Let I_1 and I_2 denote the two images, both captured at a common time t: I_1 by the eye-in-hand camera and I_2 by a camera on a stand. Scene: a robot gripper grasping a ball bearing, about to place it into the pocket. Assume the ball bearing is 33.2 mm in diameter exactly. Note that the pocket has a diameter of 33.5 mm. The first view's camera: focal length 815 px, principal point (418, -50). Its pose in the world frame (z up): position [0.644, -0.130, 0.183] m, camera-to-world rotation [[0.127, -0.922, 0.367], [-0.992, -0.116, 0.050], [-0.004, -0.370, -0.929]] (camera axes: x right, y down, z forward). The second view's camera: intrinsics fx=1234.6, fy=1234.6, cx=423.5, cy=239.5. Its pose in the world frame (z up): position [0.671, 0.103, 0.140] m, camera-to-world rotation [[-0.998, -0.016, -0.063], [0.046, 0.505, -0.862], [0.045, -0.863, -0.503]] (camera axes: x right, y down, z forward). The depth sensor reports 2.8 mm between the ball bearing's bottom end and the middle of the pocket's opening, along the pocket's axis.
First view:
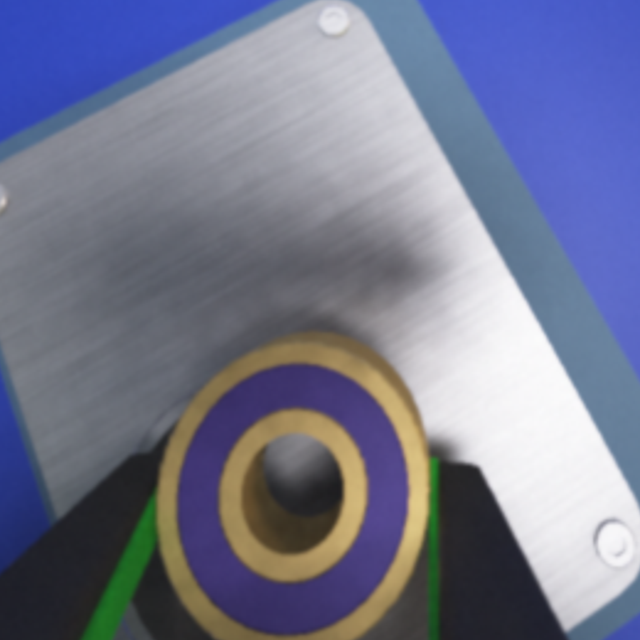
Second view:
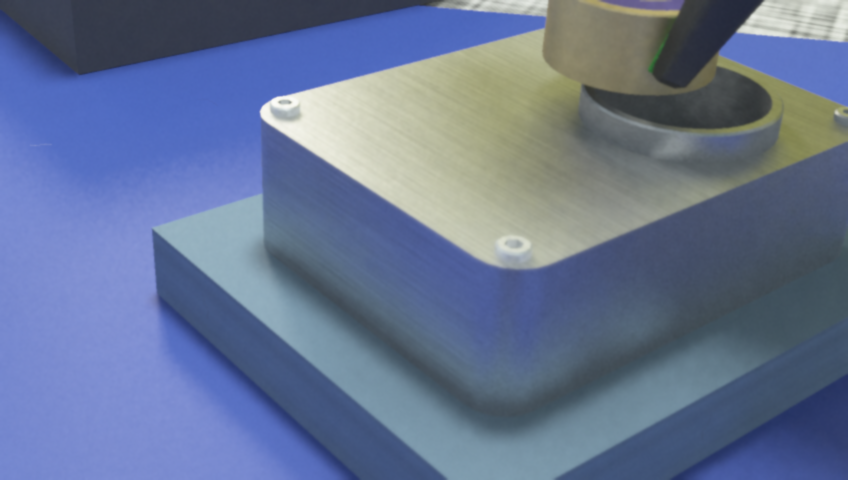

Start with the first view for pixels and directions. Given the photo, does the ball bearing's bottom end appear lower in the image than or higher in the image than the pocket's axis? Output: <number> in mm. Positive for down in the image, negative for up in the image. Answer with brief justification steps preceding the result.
Leading end at (309, 463), pocket at (244, 527)
Gap along the axis ≈ 2.8 mm
Pushed straight in, it lands at (311, 459)
Its miss has a component of 68.3 px up in the image
Scale that way ≈ 8.43 px/mm
Offset = 68.3 / 8.43 = 8.1 mm
So: -8.1

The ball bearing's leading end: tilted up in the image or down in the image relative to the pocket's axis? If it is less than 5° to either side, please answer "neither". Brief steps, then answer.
Leading end at (309, 463)
10 mm back along its center line: (298, 482)
If it were straight, that would be at (299, 480)
The difference has a component of 1.8 px down in the image
At about 9.24 px/mm, that's 1.8 / 9.24 = 0.2 mm
Its rear end leans asin(0.2 / 10) = 1° that way, so its leading end points up in the image
So: neither

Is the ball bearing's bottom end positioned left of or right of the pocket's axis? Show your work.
Leading end at (309, 463), pocket at (244, 527)
Gap along the axis ≈ 2.8 mm
Pushed straight in, it lands at (311, 459)
Its miss has a component of 63.6 px right
Scale that way ≈ 7.16 px/mm
Offset = 63.6 / 7.16 = 8.9 mm
So: right
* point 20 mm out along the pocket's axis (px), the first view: (209, 577)
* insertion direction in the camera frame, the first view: [0.00, 0.37, 0.93]
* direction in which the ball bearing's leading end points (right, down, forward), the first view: [0.00, 0.35, 0.94]
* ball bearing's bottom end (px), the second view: (628, 60)
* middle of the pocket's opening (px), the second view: (682, 91)
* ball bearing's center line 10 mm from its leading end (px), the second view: (635, 10)
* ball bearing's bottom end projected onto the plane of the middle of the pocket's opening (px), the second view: (626, 74)

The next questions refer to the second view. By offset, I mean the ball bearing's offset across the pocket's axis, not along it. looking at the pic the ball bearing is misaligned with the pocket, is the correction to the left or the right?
to the right
